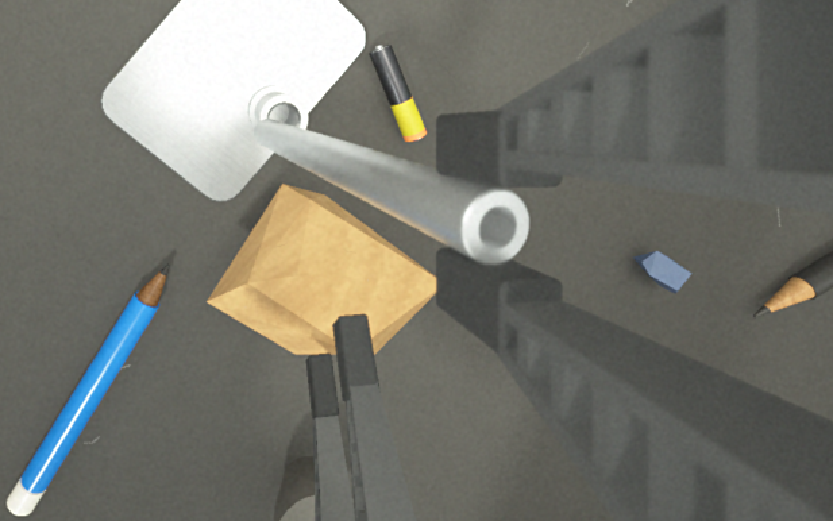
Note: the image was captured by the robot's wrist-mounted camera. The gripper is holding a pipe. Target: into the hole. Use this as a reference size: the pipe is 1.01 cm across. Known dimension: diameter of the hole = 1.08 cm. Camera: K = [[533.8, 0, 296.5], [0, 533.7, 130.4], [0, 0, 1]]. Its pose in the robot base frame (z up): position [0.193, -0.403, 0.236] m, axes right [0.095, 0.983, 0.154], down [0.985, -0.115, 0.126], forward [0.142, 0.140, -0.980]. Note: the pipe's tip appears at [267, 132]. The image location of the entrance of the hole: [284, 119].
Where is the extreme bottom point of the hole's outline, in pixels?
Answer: [284, 133]
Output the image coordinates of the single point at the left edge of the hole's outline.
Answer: [269, 119]
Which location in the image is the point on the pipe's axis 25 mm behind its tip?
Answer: [285, 140]
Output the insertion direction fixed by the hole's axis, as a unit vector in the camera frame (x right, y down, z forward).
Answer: [-0.15, -0.13, 0.98]
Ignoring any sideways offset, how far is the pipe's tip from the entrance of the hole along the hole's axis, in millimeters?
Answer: Hard to tell from nearly end-on: roughly 0 to 8 mm. A side view would settle it.
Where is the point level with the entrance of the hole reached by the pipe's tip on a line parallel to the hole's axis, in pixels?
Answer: [267, 132]
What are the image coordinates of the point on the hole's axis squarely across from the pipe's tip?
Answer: [284, 119]
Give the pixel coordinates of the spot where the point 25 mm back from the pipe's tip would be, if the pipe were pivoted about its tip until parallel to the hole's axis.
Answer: [275, 143]
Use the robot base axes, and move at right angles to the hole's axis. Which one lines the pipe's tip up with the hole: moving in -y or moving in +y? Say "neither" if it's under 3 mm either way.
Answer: +y
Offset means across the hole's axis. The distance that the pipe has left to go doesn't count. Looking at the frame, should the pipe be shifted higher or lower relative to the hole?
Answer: Higher
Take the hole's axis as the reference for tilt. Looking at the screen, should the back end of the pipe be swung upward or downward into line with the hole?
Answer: downward
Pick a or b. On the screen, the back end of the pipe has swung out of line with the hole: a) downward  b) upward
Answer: b
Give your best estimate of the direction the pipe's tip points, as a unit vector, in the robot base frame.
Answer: [0.02, -0.13, -0.99]
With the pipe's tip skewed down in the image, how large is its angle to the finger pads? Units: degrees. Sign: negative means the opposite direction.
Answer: -5.2
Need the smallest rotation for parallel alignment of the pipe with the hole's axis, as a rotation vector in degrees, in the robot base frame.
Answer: [8, 1, 0]
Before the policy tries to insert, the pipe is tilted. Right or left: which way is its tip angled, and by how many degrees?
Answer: Left, 7.5 degrees
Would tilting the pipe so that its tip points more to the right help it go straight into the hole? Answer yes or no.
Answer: yes
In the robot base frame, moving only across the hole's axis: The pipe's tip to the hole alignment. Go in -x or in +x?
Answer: -x
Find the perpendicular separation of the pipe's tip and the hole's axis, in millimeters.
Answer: 7.8
